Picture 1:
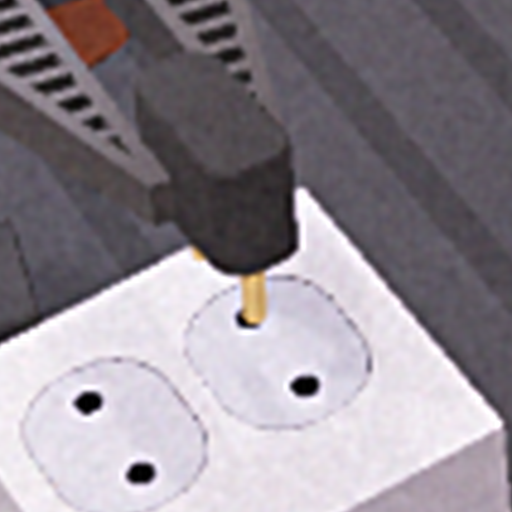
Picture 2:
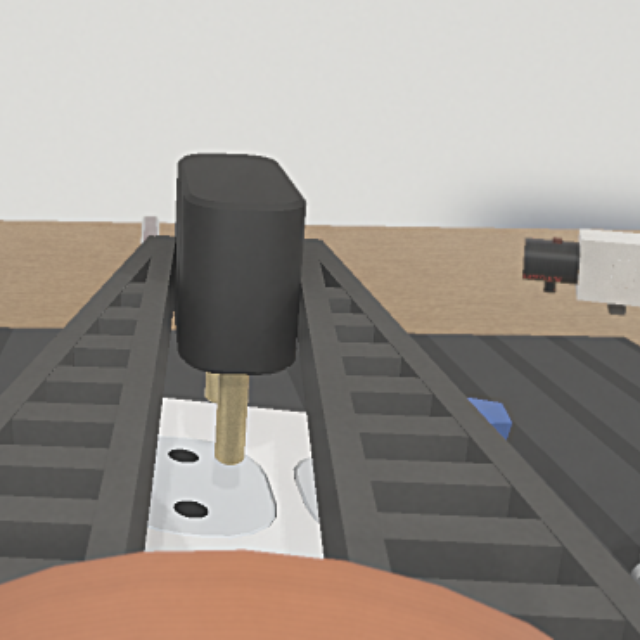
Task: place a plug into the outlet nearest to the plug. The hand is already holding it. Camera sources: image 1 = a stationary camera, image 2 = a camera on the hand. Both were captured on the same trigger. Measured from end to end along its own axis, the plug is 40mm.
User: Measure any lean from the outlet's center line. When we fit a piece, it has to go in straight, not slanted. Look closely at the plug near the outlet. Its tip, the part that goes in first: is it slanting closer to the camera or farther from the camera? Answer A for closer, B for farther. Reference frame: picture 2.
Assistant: B
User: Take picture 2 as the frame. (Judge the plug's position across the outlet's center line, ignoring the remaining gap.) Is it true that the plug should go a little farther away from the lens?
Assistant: Yes
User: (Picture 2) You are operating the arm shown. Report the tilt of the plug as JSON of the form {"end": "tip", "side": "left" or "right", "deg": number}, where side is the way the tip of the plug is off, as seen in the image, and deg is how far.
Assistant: {"end": "tip", "side": "right", "deg": 4}
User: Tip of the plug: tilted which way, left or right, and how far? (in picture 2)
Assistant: 4° to the right
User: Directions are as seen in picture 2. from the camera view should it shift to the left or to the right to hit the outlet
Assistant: to the left
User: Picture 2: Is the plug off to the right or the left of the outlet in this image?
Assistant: The right
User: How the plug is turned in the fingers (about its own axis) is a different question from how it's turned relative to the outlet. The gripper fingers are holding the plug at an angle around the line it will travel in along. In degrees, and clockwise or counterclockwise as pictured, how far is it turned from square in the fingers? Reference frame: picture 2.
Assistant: 6 degrees, counterclockwise
